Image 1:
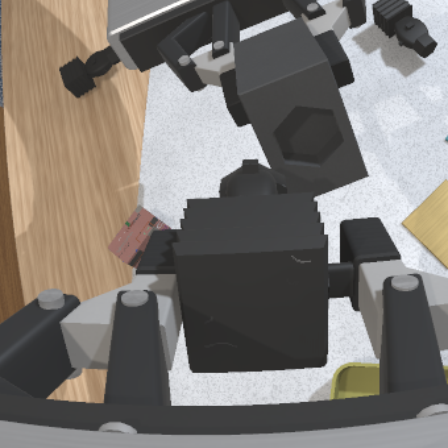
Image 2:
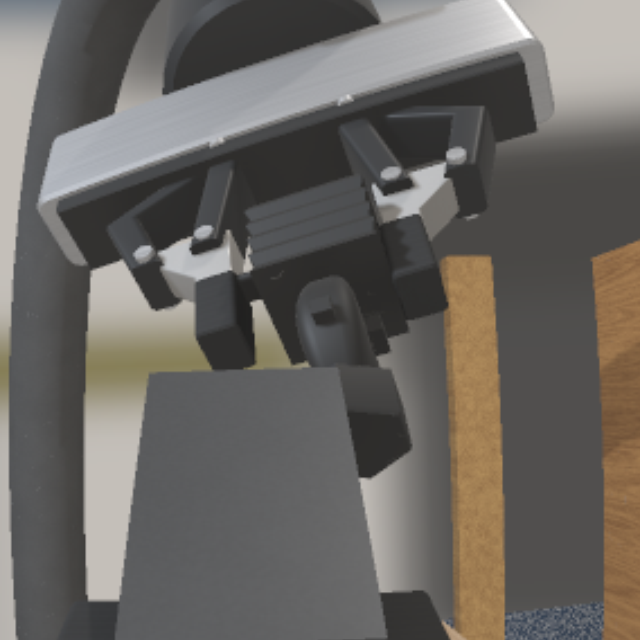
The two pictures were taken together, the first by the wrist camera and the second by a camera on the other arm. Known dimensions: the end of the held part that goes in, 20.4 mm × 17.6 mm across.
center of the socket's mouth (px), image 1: (308, 137)
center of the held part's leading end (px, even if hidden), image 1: (253, 193)
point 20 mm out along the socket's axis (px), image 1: (320, 171)
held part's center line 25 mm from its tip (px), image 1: (254, 229)
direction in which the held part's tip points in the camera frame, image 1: [0.01, -0.20, 0.98]
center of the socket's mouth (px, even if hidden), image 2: (244, 480)
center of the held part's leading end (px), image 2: (358, 446)
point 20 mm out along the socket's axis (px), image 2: (242, 408)
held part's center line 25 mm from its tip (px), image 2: (341, 347)
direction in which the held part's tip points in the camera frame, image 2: [0.03, 0.72, -0.69]
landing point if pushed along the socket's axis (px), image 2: (367, 493)
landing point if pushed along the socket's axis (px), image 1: (251, 170)
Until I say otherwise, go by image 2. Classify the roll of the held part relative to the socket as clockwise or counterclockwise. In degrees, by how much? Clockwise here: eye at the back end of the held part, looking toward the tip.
clockwise, 19 degrees
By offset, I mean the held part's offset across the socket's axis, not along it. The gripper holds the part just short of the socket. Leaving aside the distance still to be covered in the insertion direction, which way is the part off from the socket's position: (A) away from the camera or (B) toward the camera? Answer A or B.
A
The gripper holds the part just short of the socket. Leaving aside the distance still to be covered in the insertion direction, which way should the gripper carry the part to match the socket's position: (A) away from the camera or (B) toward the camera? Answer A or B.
B
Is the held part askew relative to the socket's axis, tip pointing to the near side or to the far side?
far side
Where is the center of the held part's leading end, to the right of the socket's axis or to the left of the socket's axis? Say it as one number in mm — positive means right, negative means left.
19.3
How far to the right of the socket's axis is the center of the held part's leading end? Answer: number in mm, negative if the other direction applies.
19.3
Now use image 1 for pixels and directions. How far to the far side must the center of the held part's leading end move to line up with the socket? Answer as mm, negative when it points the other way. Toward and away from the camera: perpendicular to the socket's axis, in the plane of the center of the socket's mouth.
-6.9
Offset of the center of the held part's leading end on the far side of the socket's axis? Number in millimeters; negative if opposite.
6.9
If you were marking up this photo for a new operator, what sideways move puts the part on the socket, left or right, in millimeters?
Right, 18.9 mm
